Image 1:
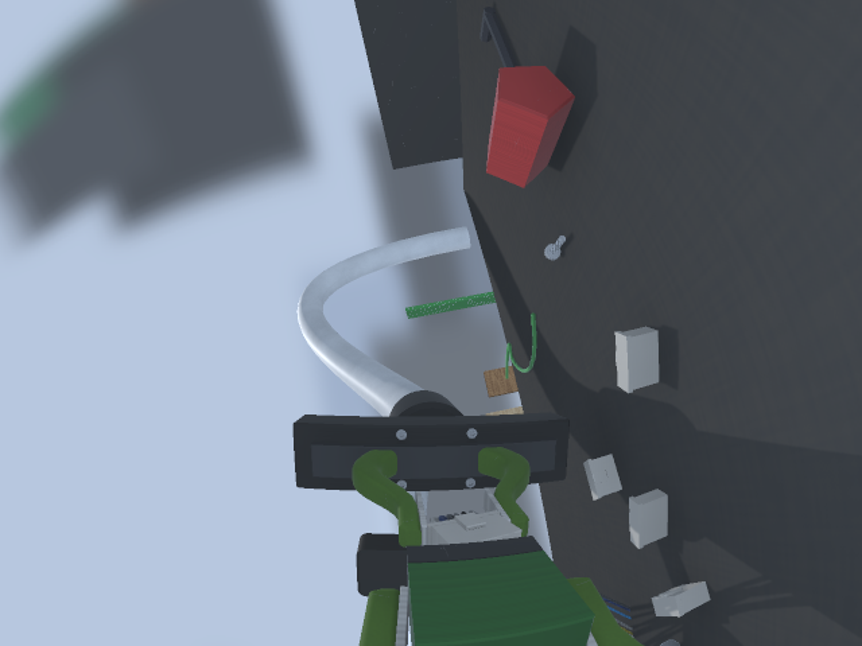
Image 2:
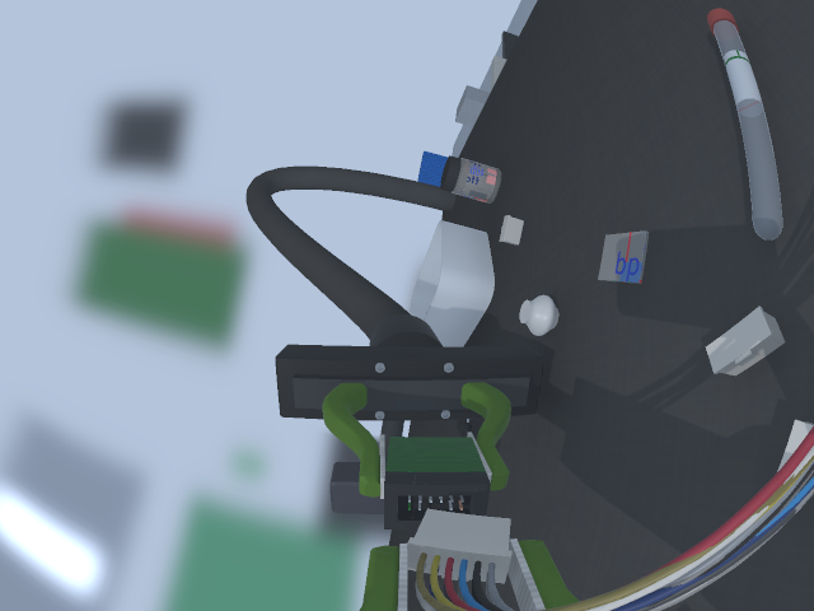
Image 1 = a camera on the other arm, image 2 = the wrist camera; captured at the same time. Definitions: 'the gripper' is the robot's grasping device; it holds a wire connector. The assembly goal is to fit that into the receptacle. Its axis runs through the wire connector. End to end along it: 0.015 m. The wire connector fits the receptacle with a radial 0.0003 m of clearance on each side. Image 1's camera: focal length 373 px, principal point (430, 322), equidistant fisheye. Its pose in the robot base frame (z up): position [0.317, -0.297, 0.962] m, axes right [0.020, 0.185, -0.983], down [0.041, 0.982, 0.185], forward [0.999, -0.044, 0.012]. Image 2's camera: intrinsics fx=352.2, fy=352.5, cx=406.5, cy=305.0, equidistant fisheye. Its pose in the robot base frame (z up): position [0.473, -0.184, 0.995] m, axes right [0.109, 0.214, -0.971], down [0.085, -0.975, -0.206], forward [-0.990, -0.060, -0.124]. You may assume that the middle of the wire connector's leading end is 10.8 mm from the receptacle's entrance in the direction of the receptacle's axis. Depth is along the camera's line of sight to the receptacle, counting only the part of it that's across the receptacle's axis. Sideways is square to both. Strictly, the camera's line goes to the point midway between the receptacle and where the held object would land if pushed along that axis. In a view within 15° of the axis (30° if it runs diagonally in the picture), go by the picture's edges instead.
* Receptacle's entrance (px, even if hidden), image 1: (470, 571)
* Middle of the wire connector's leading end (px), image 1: (488, 552)
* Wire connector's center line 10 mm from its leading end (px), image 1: (470, 537)
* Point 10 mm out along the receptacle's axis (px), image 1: (462, 550)
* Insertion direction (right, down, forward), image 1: [0.10, -0.06, -0.99]
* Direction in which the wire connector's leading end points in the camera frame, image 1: [0.37, -0.06, -0.93]
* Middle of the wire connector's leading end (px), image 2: (467, 526)
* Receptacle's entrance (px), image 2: (436, 508)
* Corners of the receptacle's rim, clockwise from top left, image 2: (397, 495), (475, 495), (472, 519), (397, 520)
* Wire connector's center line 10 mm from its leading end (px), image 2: (460, 551)
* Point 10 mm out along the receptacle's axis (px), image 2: (438, 530)
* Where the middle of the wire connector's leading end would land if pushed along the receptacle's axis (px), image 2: (461, 503)
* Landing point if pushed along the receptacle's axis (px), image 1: (498, 574)

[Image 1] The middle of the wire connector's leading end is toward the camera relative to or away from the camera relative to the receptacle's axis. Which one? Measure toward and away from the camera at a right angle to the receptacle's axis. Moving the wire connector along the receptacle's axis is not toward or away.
Away

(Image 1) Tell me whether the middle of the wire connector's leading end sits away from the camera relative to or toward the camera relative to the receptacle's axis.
Away

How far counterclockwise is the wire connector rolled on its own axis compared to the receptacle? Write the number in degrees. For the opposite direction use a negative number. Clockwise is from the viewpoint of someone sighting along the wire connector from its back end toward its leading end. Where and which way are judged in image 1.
0.3

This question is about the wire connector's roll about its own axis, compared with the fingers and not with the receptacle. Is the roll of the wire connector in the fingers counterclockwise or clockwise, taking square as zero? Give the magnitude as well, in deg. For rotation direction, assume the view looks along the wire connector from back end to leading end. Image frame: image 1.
Clockwise, 0.1°

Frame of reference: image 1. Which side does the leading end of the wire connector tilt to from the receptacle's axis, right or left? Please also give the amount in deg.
Right, 15.5°

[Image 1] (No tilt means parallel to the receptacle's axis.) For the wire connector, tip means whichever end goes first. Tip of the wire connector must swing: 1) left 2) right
1
